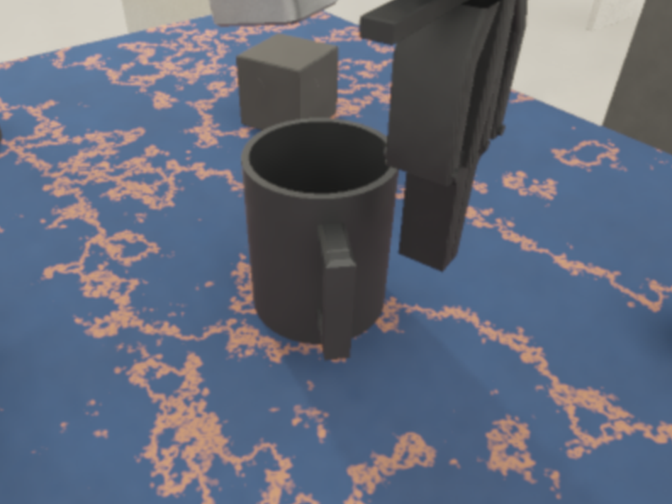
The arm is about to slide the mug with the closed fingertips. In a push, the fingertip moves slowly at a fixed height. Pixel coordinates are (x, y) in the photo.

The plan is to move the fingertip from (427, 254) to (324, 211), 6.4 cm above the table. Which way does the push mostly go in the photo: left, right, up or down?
left

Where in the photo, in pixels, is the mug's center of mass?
(320, 248)

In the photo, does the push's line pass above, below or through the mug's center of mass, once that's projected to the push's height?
Through it

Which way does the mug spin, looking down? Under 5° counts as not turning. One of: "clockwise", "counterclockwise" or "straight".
straight
